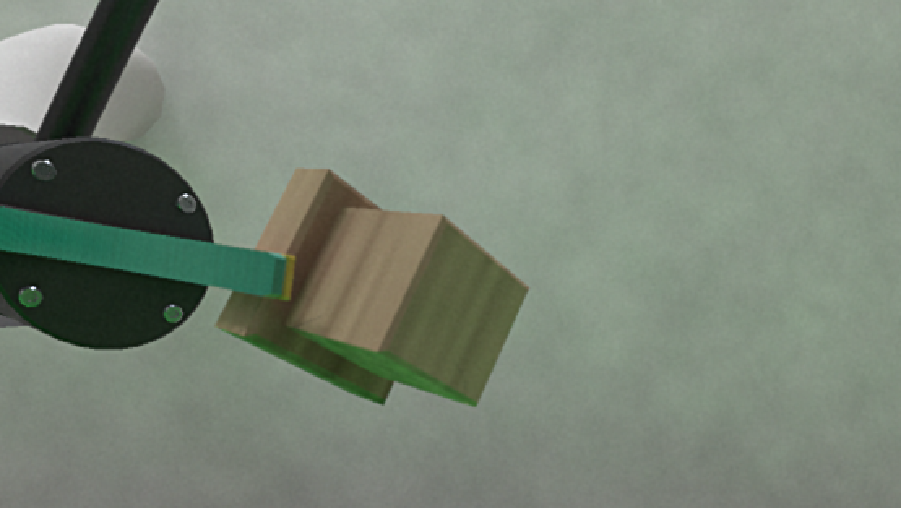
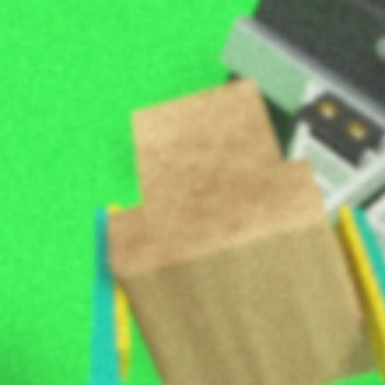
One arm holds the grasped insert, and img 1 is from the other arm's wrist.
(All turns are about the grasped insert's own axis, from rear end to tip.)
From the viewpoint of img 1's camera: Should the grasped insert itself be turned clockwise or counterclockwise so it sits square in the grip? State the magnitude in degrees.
Counterclockwise, 20°
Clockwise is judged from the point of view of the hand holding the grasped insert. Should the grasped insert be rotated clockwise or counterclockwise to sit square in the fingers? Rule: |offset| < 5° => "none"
Clockwise
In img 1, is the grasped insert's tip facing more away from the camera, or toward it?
Toward
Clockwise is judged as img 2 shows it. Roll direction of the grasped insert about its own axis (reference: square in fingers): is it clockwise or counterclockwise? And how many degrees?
Counterclockwise, 20°
